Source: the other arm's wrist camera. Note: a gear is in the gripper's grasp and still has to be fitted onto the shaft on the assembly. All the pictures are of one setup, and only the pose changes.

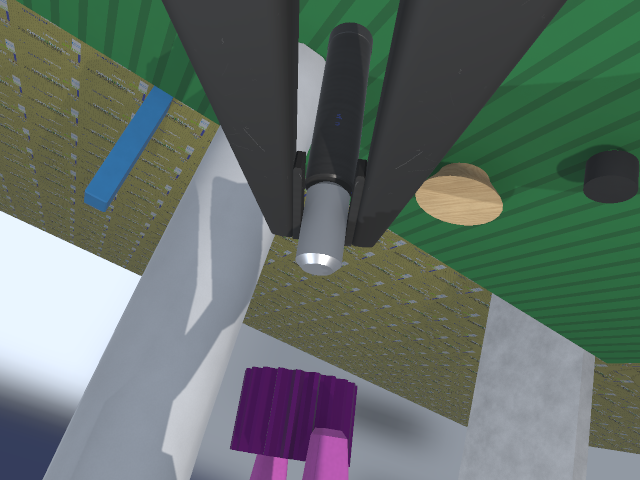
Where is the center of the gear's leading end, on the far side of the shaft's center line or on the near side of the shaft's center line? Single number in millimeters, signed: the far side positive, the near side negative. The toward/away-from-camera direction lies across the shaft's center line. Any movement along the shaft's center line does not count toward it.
0.0
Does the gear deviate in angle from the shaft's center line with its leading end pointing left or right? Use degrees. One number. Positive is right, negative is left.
0
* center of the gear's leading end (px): (301, 378)
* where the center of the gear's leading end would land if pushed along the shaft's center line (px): (317, 269)

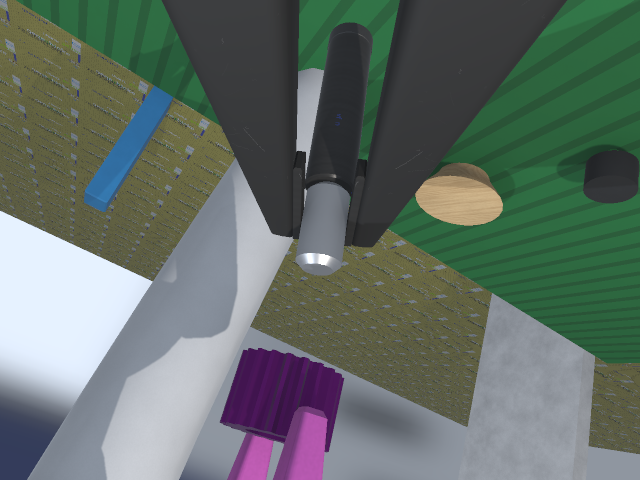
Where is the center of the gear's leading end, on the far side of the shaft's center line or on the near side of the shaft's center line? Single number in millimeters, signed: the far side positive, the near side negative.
7.1
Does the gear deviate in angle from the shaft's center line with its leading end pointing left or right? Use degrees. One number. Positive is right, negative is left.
6
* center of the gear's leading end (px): (292, 366)
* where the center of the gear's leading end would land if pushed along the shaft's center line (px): (306, 277)

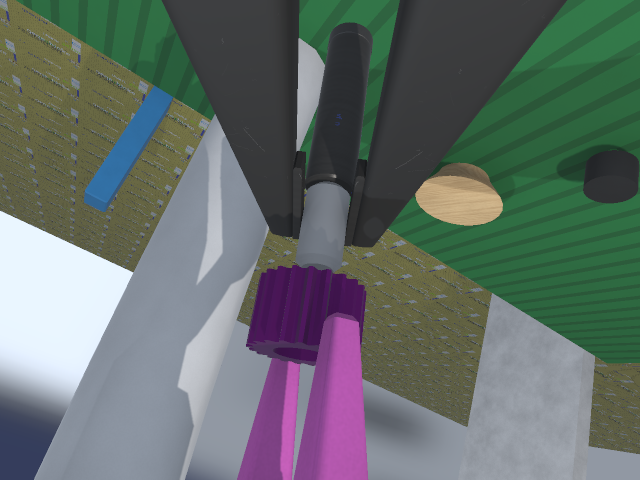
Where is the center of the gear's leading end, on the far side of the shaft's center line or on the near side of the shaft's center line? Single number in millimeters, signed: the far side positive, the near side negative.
-4.2
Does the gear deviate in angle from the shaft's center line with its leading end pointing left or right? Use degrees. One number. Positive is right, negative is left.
0
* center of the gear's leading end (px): (312, 286)
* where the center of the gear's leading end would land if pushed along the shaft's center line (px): (316, 263)

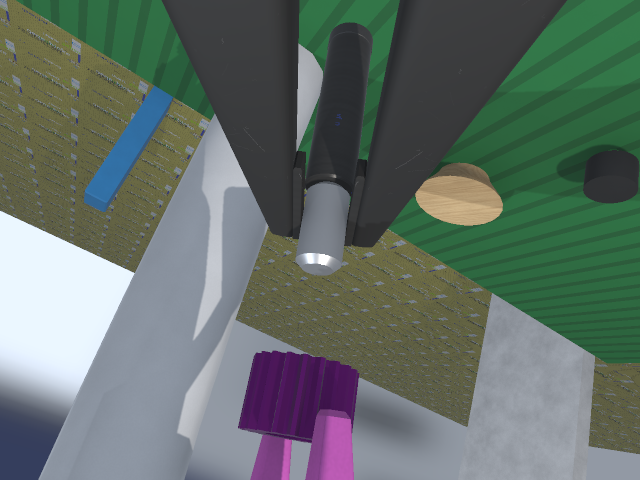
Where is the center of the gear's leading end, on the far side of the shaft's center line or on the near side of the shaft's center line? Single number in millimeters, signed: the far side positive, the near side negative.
5.4
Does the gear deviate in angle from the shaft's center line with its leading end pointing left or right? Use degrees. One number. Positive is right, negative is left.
2
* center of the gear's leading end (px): (306, 365)
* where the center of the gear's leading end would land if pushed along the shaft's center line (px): (319, 276)

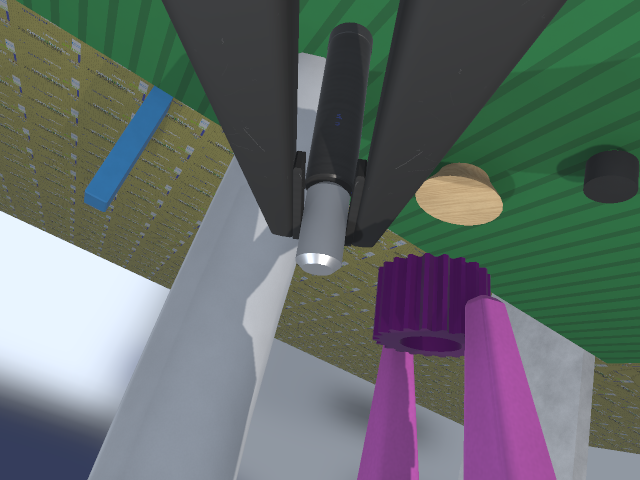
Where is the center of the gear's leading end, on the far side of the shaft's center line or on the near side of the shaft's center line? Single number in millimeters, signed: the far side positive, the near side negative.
-4.2
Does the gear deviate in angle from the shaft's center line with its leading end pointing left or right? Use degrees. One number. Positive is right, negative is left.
0
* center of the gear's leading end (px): (432, 275)
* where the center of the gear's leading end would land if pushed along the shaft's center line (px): (432, 274)

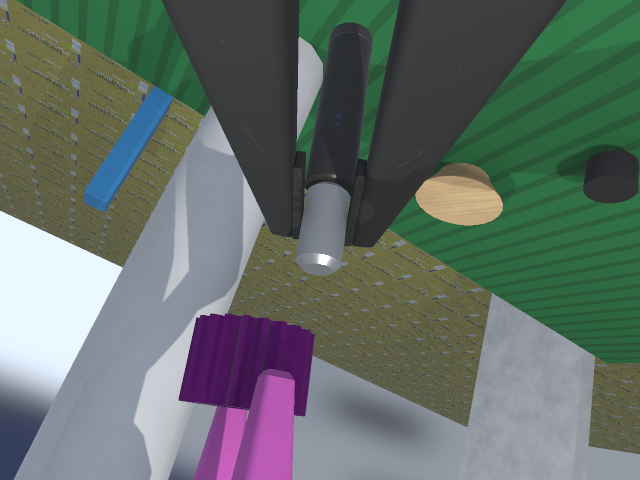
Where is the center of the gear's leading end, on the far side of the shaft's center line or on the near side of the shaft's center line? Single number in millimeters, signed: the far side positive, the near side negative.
-9.2
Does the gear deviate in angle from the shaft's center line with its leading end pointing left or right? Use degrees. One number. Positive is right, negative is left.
-1
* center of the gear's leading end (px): (256, 328)
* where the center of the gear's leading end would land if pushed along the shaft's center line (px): (271, 248)

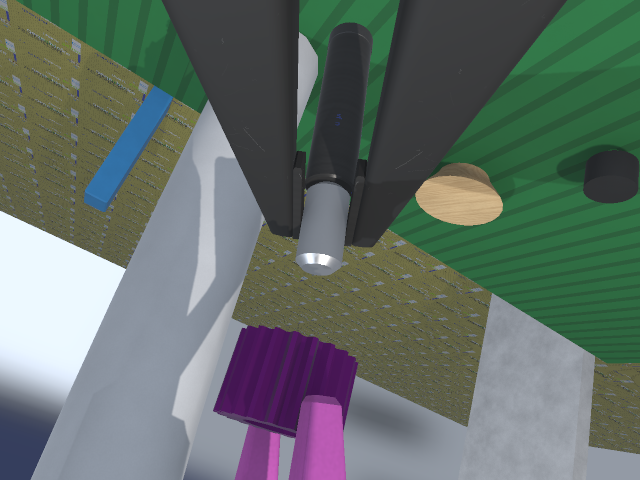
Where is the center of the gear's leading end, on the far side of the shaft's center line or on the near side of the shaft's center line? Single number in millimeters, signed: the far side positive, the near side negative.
-10.9
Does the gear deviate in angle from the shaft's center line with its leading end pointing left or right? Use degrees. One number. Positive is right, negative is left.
7
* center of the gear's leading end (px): (298, 348)
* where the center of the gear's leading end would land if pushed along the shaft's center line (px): (313, 253)

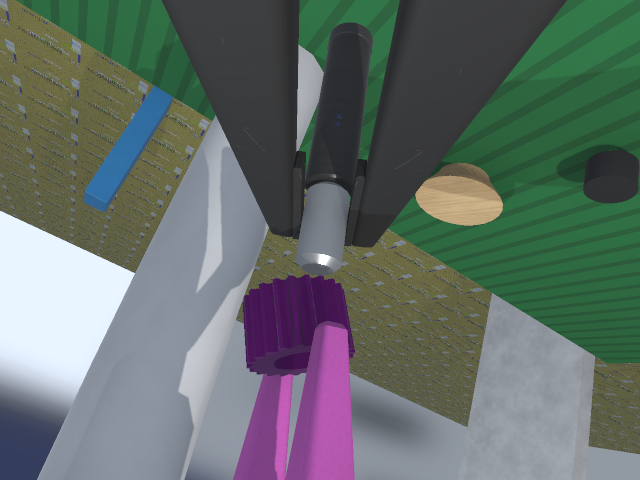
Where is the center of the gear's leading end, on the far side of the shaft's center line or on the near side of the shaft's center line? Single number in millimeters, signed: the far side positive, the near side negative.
4.4
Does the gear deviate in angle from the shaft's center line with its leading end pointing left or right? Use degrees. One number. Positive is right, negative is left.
-15
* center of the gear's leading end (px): (293, 297)
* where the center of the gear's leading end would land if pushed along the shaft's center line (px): (297, 272)
